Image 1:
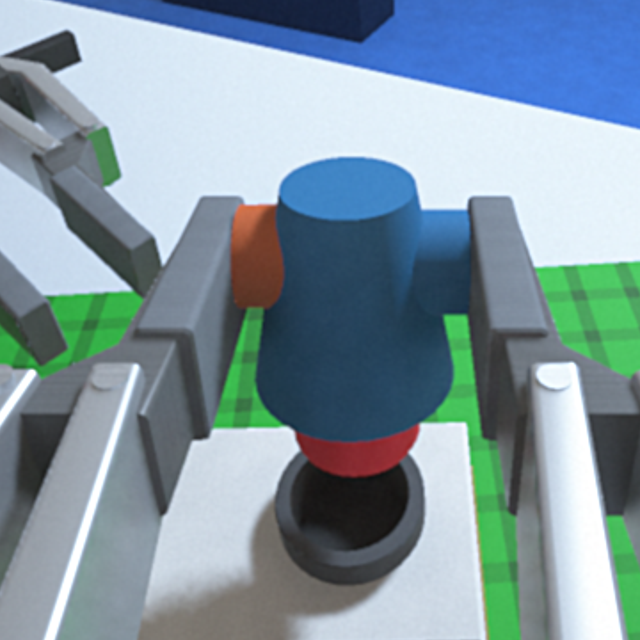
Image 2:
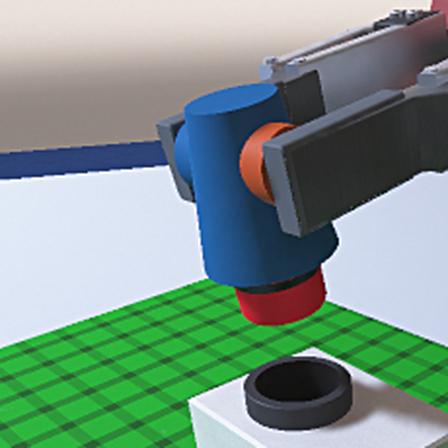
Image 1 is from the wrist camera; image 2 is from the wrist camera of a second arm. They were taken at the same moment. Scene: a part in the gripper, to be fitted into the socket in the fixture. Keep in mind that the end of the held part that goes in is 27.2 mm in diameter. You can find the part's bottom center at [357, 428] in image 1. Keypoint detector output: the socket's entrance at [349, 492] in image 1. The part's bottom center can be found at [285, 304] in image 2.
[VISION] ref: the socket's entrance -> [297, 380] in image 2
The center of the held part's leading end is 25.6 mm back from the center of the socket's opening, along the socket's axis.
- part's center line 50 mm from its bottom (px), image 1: [349, 229]
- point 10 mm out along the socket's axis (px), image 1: [346, 469]
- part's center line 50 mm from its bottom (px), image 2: [240, 136]
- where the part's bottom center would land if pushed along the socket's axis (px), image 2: [291, 376]
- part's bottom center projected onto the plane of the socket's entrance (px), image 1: [364, 493]
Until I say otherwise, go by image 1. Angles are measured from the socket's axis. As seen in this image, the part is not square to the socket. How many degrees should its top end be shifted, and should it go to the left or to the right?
3 degrees, to the left
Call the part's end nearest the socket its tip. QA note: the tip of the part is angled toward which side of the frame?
Left
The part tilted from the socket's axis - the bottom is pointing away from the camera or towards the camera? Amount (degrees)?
towards, 10°
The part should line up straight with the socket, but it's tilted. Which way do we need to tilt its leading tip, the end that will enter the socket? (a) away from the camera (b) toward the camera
a
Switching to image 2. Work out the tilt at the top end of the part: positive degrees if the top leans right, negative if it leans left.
-9°
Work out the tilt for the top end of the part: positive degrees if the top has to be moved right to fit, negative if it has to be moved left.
+9°
